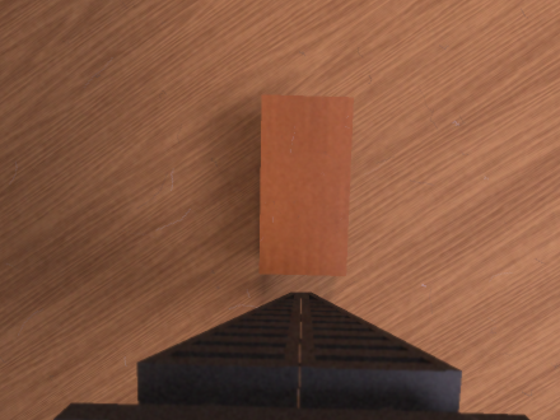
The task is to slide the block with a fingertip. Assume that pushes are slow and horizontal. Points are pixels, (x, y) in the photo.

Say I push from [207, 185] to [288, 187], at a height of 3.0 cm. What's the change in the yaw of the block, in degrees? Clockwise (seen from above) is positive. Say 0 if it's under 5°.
0
